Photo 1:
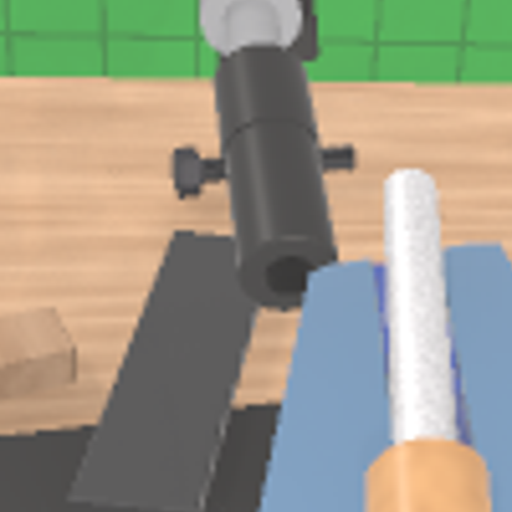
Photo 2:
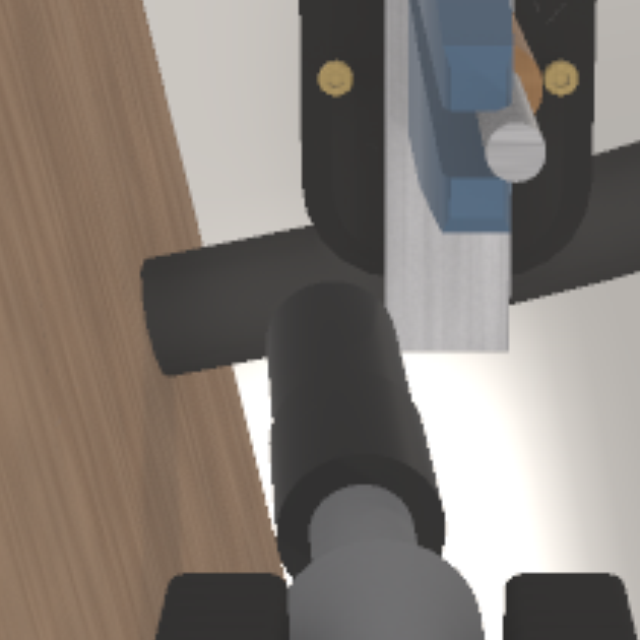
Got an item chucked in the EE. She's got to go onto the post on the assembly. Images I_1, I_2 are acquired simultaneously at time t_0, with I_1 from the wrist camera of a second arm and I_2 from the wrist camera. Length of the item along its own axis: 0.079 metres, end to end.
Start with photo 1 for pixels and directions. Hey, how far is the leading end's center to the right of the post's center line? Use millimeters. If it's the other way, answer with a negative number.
-12.3

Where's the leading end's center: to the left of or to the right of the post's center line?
left

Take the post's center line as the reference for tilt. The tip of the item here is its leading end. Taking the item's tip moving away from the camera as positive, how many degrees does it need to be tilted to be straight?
-4°

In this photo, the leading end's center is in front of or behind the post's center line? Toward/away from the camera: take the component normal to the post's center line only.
behind

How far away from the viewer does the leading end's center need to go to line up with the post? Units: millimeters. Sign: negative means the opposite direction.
-17.8

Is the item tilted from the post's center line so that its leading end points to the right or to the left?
right

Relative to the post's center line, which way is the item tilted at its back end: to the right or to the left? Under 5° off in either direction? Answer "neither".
left
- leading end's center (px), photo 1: [290, 275]
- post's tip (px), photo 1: [409, 191]
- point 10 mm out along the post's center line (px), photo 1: [406, 135]
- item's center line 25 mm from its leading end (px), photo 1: [269, 137]
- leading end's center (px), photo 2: [331, 341]
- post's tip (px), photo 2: [516, 152]
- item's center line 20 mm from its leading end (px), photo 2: [346, 436]
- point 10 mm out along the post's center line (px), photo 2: [522, 173]
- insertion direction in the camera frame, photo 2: [0.00, -0.22, 0.97]
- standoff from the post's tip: 9.2 mm
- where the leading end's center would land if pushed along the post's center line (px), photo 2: [334, 315]
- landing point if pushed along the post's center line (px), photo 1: [287, 331]

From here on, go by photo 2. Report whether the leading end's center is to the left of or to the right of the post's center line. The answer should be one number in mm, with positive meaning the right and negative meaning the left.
-15.9

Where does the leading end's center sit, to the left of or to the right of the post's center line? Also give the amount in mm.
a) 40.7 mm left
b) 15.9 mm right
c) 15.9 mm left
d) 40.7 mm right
c
